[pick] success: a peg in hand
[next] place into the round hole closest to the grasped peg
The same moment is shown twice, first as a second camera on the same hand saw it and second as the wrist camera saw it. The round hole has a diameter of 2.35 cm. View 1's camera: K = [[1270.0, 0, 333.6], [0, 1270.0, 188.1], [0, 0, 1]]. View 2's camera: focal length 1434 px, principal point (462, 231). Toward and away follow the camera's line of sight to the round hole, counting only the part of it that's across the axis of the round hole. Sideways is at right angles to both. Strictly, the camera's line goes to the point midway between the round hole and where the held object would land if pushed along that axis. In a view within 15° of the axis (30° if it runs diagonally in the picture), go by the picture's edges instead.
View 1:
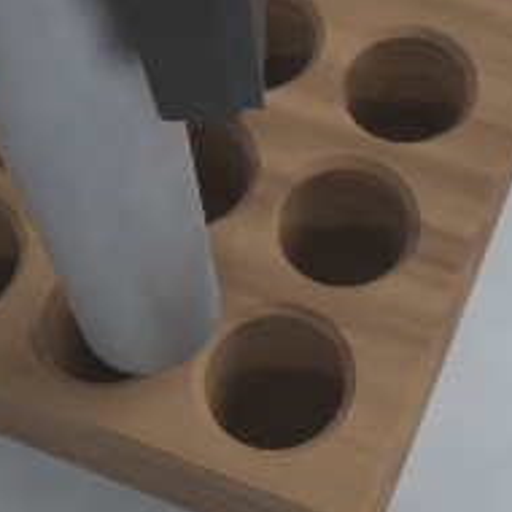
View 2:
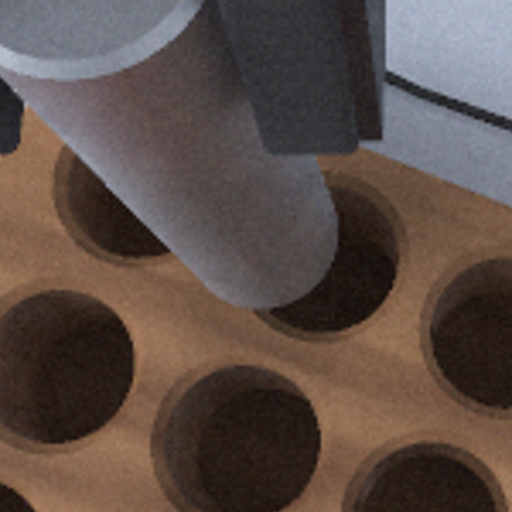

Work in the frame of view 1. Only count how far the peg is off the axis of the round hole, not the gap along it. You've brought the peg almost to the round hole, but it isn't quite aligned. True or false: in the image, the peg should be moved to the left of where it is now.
True

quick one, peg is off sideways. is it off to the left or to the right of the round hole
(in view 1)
to the right

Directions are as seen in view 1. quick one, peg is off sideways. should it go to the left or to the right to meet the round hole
to the left

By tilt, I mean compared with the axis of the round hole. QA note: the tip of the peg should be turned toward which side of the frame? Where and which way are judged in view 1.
Right

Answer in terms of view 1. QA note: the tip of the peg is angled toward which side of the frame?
Left

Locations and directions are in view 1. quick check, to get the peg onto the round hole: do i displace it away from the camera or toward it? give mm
away from the camera, 5.5 mm
